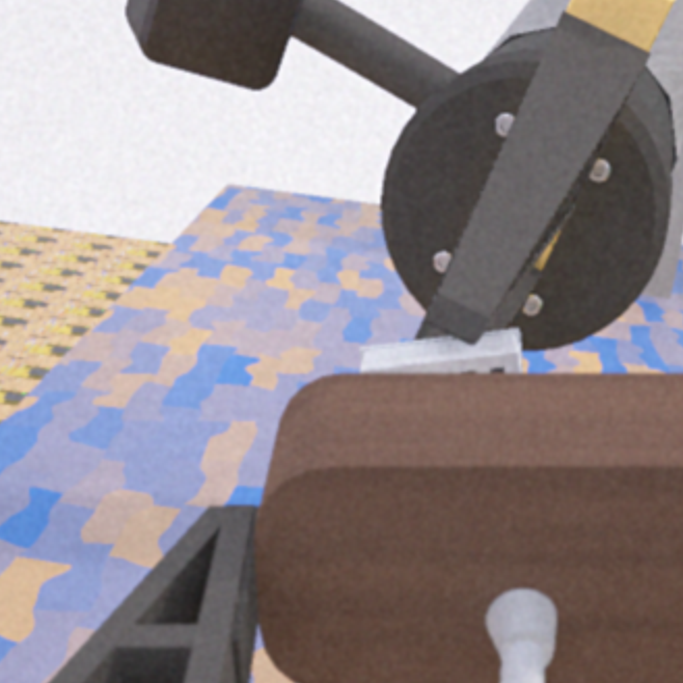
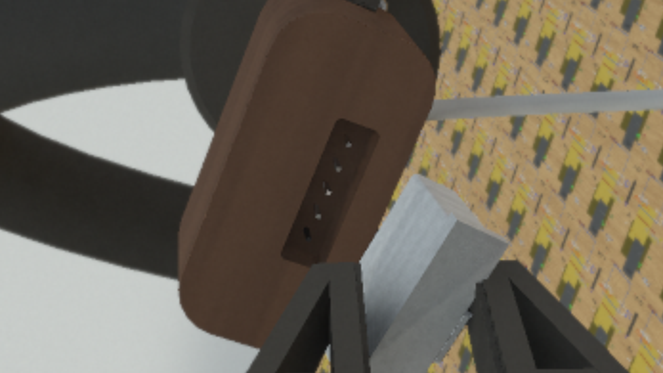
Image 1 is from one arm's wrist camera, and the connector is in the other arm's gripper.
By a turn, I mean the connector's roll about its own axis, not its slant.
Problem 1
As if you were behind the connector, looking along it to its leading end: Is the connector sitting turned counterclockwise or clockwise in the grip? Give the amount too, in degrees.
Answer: clockwise, 31°
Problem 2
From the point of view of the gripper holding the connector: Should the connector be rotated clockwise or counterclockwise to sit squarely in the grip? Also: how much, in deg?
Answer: counterclockwise, 31°
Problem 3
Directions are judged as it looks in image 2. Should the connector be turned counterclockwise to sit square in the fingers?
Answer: yes
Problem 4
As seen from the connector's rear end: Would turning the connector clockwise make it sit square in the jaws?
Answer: no
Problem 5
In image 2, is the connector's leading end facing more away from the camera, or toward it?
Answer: away
